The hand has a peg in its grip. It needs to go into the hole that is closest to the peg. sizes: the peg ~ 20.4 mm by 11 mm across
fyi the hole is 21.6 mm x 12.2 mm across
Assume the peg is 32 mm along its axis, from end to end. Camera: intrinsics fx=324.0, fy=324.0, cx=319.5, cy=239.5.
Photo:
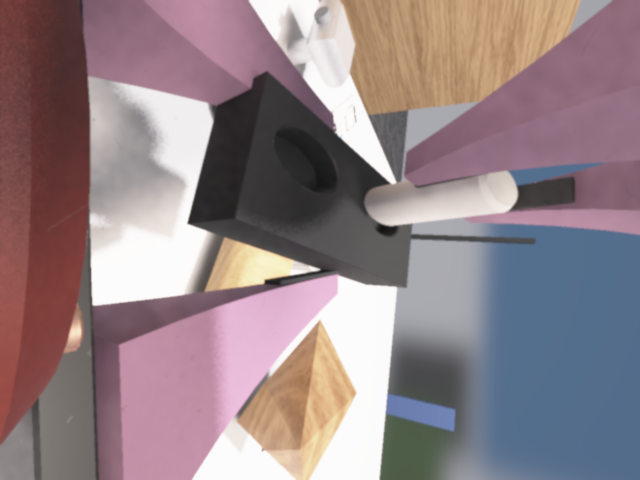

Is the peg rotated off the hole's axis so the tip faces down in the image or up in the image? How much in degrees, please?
3° down
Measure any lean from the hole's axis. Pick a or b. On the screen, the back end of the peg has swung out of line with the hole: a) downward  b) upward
b
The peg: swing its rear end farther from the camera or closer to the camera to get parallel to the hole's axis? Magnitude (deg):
9° farther
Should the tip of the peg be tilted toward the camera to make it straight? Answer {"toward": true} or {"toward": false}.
{"toward": true}
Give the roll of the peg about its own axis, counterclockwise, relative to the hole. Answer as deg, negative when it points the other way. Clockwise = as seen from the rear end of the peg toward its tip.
+12
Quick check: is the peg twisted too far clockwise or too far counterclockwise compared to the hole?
counterclockwise
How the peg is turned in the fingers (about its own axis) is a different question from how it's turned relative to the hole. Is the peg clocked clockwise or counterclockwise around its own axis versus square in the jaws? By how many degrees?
12° counterclockwise
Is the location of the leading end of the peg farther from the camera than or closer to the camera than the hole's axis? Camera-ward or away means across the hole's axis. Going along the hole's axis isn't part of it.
Closer
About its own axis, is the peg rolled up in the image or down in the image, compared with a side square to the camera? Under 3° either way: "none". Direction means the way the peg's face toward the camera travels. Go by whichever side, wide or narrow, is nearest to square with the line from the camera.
Up
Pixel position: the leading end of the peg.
[384, 207]
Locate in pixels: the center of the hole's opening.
[383, 214]
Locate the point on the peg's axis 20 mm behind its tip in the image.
[450, 195]
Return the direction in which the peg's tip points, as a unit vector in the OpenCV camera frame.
[-0.67, 0.06, 0.74]
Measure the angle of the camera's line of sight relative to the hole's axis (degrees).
62
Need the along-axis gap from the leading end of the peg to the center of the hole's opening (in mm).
1.6
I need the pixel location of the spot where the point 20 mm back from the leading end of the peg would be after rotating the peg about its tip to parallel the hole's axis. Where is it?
[455, 199]
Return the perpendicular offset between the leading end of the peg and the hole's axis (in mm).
3.1
